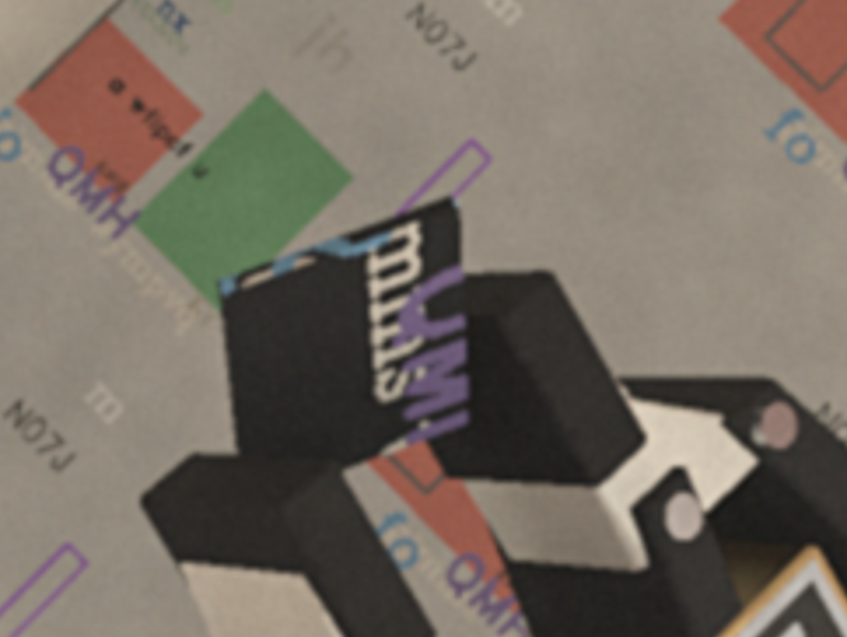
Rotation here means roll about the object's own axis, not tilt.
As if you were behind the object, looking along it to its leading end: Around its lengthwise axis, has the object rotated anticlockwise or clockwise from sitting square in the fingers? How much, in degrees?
anticlockwise, 22°
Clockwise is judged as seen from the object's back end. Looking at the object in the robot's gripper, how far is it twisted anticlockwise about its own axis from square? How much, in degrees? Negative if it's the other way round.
22
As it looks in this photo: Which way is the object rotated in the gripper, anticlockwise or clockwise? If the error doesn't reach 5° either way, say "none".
clockwise
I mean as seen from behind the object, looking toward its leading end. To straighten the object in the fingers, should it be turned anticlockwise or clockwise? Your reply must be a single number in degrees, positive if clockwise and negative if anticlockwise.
22
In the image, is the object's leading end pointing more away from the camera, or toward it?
toward
